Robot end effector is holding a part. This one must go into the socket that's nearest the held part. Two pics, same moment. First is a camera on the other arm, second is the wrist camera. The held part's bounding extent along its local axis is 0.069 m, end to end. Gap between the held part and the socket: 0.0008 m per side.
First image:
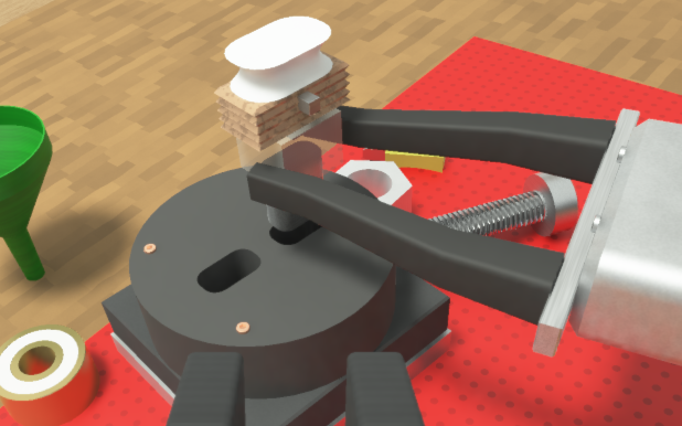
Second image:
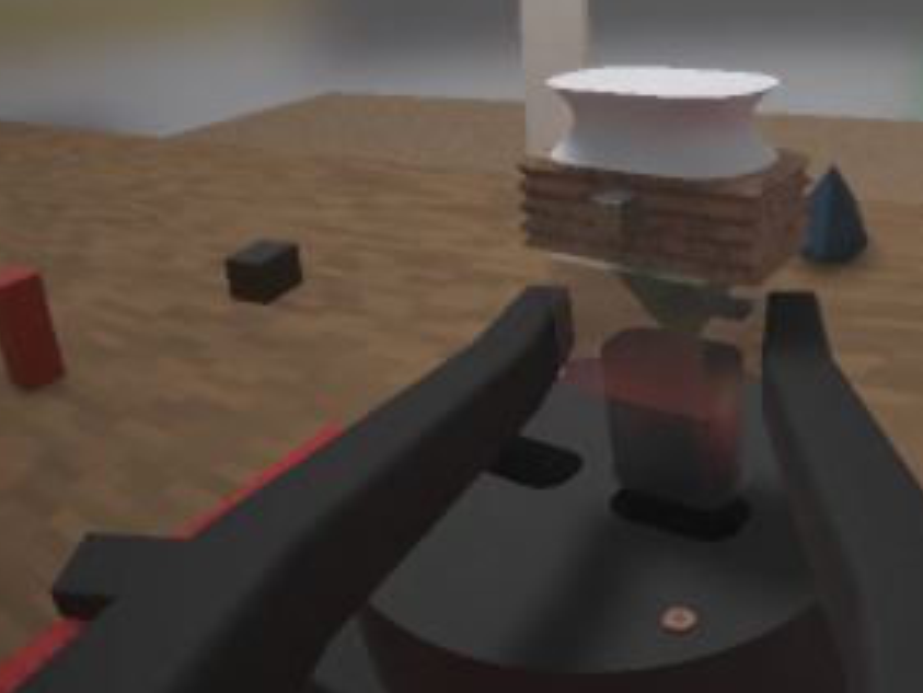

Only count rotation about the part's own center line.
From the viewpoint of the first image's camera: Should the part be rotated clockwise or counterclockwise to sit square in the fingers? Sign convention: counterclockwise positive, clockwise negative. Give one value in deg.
22
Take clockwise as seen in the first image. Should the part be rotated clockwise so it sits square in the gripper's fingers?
No
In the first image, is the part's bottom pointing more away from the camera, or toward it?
Away
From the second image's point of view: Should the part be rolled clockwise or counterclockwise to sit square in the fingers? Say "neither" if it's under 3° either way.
Counterclockwise
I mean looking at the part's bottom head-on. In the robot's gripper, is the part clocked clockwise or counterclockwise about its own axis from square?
Counterclockwise
